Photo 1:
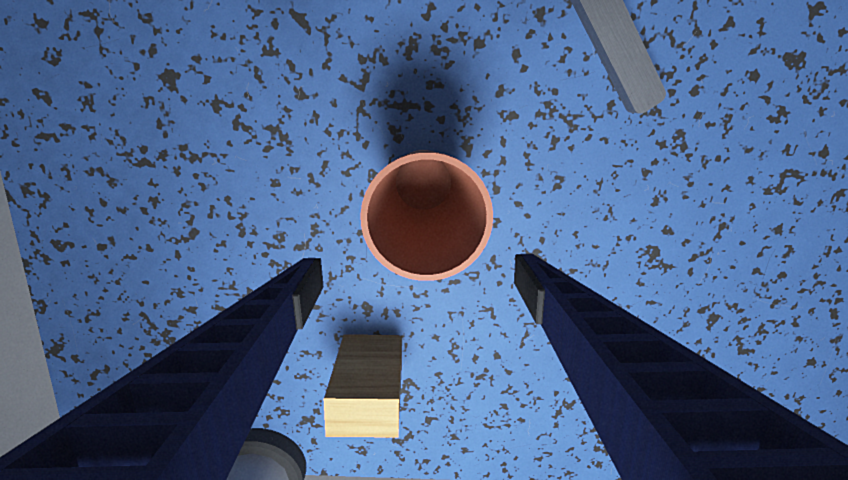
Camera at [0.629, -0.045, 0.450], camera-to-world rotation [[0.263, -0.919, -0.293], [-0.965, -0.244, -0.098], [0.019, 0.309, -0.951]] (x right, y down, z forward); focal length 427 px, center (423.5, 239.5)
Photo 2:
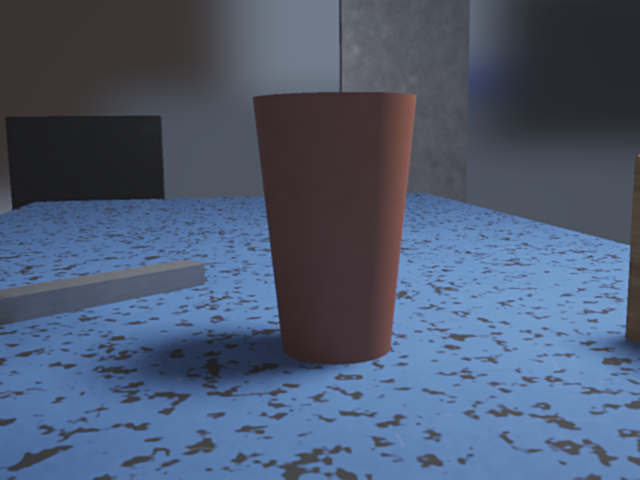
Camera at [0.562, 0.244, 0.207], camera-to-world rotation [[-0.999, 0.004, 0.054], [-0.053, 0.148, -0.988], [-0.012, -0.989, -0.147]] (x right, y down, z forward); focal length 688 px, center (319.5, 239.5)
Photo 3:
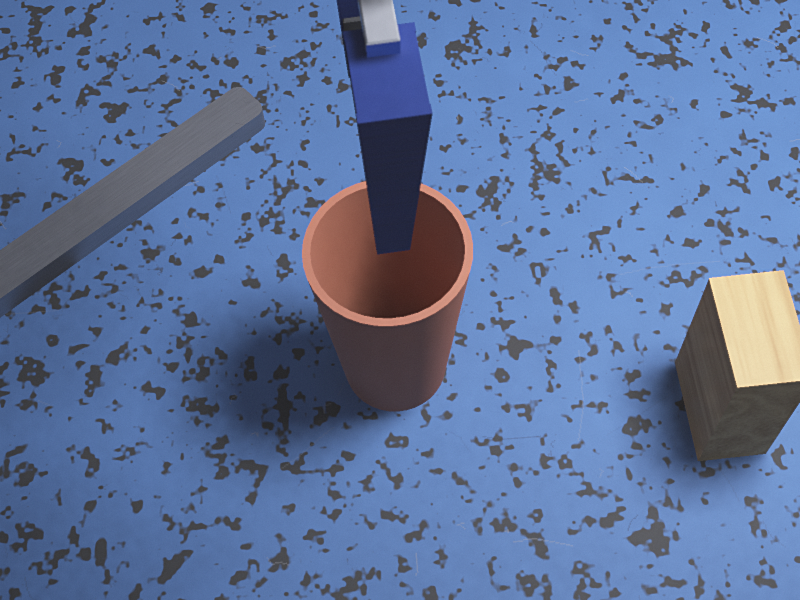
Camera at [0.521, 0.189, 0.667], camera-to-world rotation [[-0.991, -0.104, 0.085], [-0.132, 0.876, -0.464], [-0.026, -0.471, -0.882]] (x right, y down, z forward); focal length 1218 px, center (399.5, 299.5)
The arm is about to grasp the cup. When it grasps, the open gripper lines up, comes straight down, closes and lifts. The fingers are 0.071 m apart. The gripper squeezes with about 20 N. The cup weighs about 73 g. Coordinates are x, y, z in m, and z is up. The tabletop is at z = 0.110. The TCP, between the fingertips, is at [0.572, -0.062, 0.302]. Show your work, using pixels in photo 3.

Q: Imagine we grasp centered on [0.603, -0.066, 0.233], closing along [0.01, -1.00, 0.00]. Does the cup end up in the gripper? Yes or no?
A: Open fingertips: [298, 308] and [325, 163]
Their height above the table: 0.123 m
Way in: clear.
Between the pads: nothing. They close 0.008 m short of it.
Answer: No
